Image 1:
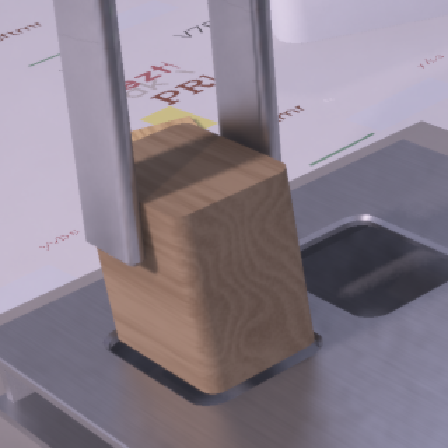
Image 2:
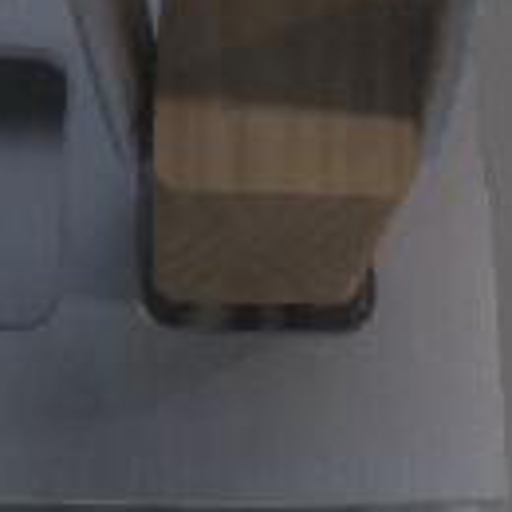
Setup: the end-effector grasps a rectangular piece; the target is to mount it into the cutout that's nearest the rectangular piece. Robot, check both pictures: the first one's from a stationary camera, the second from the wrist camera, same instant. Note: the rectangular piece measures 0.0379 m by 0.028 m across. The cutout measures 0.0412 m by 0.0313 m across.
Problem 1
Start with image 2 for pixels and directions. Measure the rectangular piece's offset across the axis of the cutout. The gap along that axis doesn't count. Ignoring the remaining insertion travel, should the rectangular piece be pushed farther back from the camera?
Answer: No.

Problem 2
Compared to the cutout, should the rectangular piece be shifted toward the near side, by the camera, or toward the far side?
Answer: Toward the near side, 1.4 mm.
